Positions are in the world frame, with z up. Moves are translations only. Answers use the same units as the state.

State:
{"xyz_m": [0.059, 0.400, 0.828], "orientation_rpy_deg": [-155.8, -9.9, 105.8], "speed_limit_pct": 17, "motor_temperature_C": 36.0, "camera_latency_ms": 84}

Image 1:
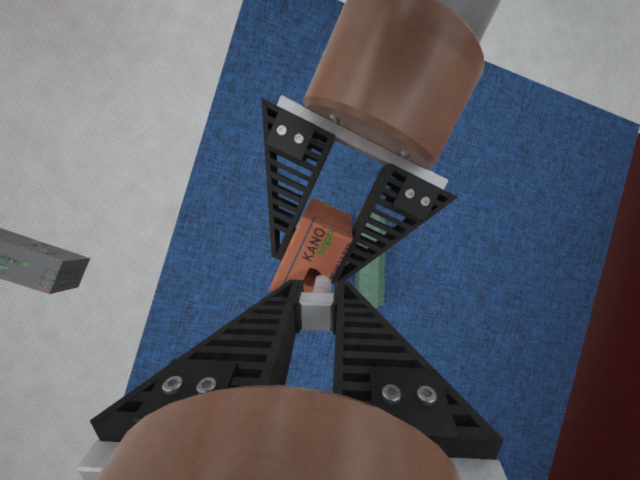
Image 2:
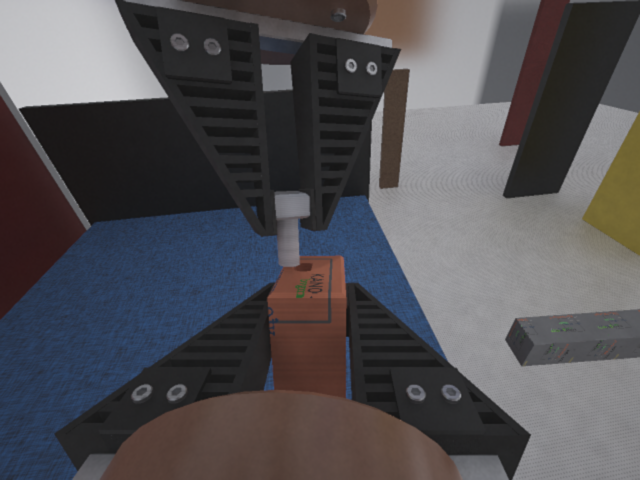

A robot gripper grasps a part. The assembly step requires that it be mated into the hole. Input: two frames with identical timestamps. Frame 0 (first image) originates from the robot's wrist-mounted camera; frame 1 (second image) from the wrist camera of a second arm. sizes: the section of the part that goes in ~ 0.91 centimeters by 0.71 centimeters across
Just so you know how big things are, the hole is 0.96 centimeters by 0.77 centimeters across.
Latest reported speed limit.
17%
